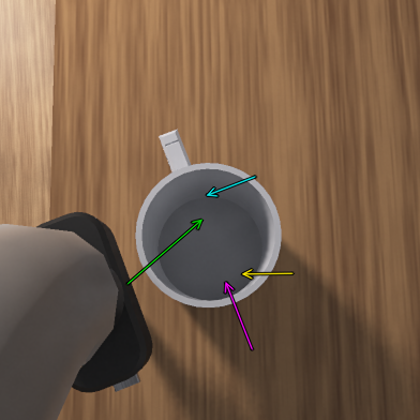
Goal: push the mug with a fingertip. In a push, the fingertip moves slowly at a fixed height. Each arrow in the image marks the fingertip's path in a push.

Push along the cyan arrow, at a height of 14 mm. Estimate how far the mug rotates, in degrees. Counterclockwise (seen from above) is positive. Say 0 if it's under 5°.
20
